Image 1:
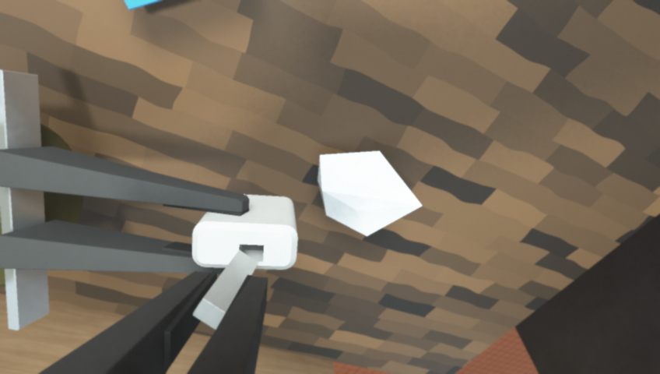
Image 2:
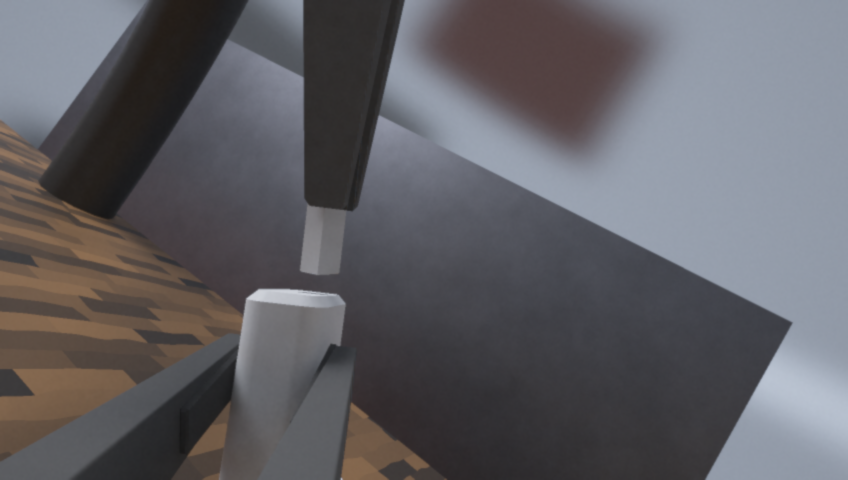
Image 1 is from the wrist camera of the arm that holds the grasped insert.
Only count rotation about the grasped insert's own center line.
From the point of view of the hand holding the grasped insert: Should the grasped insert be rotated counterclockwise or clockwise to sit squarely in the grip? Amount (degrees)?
Counterclockwise, 30°

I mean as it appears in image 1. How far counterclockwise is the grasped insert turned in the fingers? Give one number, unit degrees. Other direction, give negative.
-30

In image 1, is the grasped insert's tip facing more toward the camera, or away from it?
Away

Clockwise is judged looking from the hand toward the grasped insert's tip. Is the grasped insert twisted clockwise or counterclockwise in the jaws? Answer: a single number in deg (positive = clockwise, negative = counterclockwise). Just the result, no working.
30
